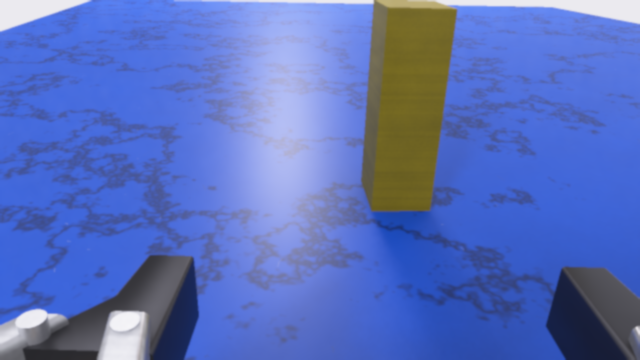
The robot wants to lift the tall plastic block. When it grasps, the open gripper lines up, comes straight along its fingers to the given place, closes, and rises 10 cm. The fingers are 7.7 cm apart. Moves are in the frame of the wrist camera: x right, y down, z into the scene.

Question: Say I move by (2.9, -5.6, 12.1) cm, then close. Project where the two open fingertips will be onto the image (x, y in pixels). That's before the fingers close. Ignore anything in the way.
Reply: (324, 107) and (492, 112)

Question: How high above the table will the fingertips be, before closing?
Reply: 4.8 cm

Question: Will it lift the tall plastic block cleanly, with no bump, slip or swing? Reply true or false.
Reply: true
